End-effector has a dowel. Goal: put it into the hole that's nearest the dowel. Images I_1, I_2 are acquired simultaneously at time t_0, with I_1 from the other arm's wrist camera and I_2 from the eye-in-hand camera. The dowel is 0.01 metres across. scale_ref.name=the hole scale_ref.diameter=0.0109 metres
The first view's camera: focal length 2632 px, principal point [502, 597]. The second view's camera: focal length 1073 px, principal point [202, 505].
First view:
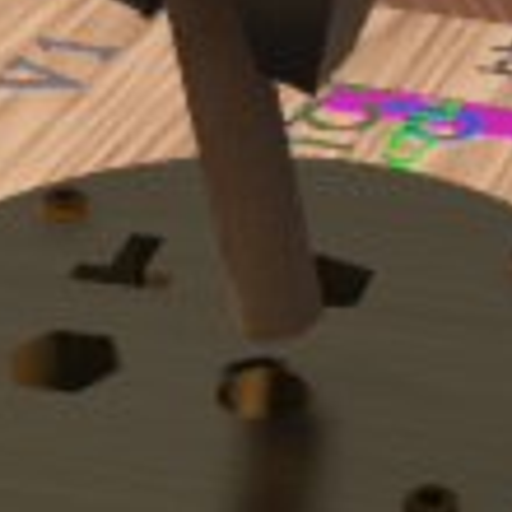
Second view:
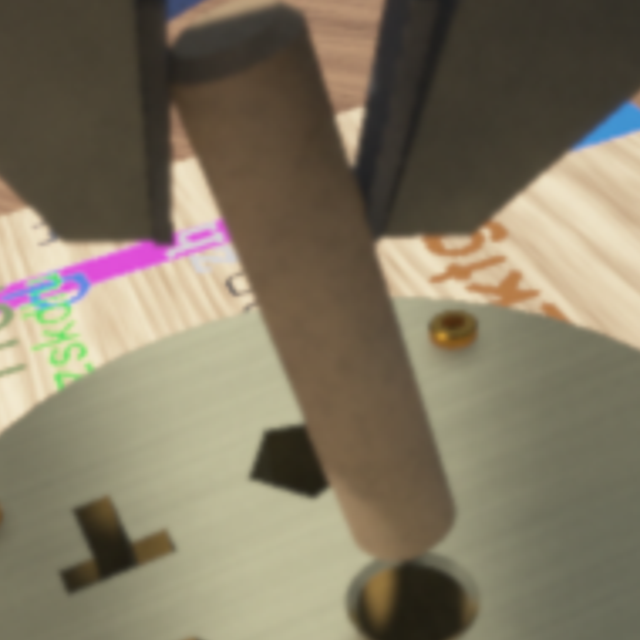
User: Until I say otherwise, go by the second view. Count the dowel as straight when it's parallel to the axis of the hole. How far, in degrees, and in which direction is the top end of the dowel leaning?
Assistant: 11° to the left
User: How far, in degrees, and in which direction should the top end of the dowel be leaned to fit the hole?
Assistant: 11° to the right
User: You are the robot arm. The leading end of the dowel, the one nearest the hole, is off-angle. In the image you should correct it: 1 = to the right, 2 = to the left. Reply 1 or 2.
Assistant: 2
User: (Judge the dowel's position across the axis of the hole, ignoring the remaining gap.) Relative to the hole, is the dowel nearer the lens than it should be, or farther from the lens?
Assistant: Farther
